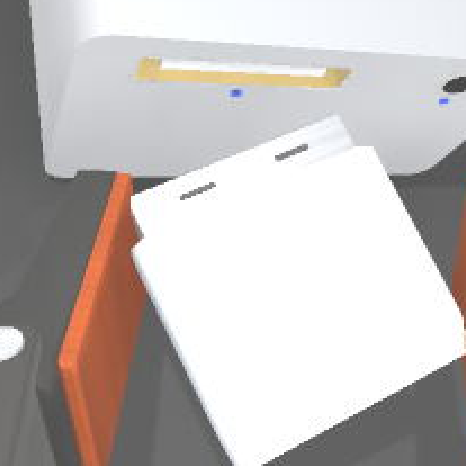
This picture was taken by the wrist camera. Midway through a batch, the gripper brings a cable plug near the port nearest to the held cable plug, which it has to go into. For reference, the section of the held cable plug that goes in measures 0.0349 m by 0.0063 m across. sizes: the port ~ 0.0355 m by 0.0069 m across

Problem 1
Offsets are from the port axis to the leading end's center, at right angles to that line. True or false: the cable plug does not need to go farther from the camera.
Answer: False

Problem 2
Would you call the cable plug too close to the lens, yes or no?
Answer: Yes

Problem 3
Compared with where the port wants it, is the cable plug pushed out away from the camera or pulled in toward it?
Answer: Pulled in

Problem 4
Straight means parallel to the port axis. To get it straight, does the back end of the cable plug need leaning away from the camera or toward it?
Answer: Toward the camera

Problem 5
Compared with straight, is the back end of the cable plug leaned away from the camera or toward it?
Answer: Away from the camera

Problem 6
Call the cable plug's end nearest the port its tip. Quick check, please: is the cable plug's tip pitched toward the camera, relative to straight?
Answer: Yes

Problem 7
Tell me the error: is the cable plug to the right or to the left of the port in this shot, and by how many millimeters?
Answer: To the left, 4 millimeters

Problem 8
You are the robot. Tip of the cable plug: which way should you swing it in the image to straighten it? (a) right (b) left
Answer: a

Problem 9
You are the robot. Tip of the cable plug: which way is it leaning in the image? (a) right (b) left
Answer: b
